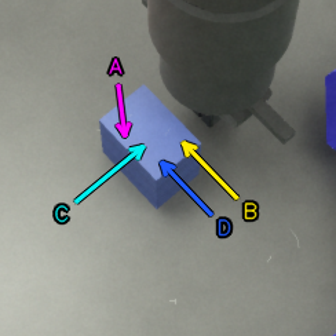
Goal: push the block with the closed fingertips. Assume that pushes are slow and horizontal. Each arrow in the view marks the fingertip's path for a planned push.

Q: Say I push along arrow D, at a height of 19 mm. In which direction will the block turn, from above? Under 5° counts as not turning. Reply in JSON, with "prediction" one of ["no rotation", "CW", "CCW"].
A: {"prediction": "no rotation"}
